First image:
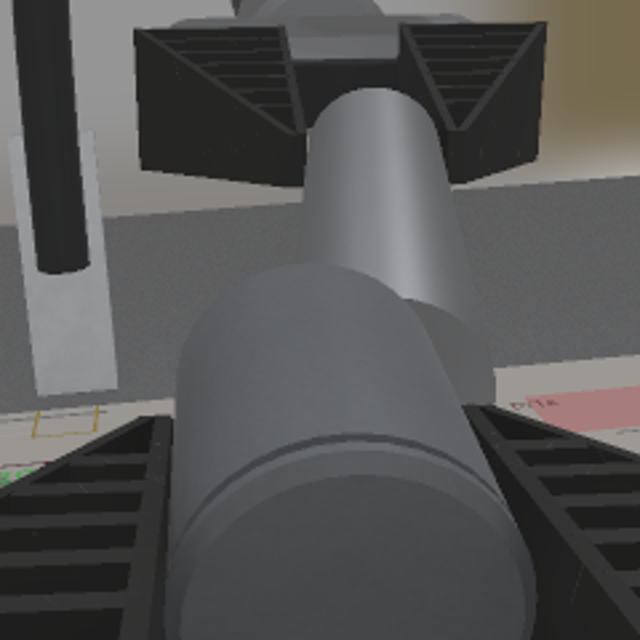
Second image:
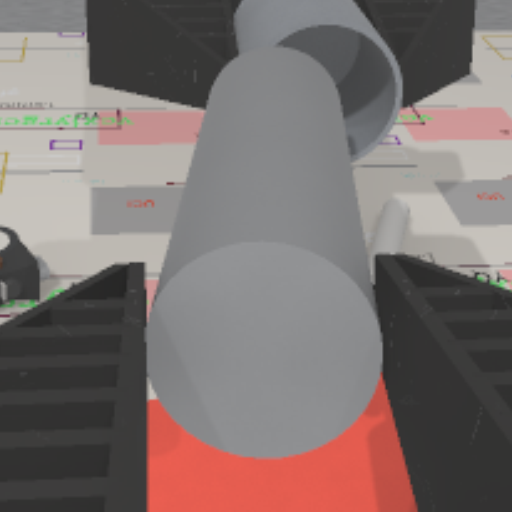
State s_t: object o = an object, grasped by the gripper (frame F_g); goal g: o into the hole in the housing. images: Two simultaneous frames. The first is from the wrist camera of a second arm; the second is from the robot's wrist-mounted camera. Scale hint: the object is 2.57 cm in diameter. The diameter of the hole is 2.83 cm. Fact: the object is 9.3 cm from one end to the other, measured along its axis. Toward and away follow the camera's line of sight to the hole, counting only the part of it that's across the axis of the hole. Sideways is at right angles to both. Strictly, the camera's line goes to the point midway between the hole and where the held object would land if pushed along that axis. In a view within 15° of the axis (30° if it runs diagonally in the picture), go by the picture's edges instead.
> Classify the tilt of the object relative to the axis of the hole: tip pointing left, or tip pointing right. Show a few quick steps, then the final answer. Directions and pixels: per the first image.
Tip at (388, 393)
50 mm back along its center line: (378, 234)
If it were straight, that would be at (340, 252)
The difference has a component of 41.5 px right
At about 6.2 px/mm, that's 41.5 / 6.2 = 6.7 mm
Its rear end leans asin(6.7 / 50) = 8° that way, so its tip points left
Answer: left

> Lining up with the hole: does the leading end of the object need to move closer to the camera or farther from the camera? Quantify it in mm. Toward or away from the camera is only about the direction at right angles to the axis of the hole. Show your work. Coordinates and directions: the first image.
The first image: tip at (388, 393), hole at (307, 386)
The second image: tip at (273, 111), hole at (324, 95)
Let g be the gap along the axis, d the offset away from the first image's camera, and s the offset to the right in the first image
s ≈ 9.1 mm
In the first image it looks -2.7 mm out along the axis: 0.45 g - 0.89 d + 0.07 s = -2.7
In the second image it looks -1.3 mm out along the axis: 0.36 g + 0.72 d - 0.59 s = -1.3
Solving: g = 1.9 mm, d = 4.7 mm
Answer: closer, 4.7 mm

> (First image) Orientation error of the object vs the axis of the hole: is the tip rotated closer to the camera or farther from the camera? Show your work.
Tip at (388, 393)
50 mm back along its center line: (378, 234)
If it were straight, that would be at (340, 252)
The difference has a component of 8.9 px closer to the camera
At about 5.8 px/mm, that's 8.9 / 5.8 = 1.5 mm
Its rear end leans asin(1.5 / 50) = 2° that way, so its tip points farther from the camera
Answer: farther
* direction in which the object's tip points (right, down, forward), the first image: [-0.07, 0.39, -0.92]
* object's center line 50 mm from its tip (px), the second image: (269, 207)
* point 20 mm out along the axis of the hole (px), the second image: (341, 132)
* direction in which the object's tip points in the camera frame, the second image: [0.07, -0.26, 0.96]
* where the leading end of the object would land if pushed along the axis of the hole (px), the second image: (272, 108)
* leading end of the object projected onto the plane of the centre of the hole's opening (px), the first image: (390, 400)

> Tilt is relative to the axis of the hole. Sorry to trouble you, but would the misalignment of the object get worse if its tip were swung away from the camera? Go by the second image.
Yes

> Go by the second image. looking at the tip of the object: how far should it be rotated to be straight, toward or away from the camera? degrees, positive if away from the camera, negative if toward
-6°

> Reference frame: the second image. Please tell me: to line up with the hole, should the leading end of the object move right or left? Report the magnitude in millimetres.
right, 10.1 mm

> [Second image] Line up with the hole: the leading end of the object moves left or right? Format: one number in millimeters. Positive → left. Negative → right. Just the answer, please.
-10.1
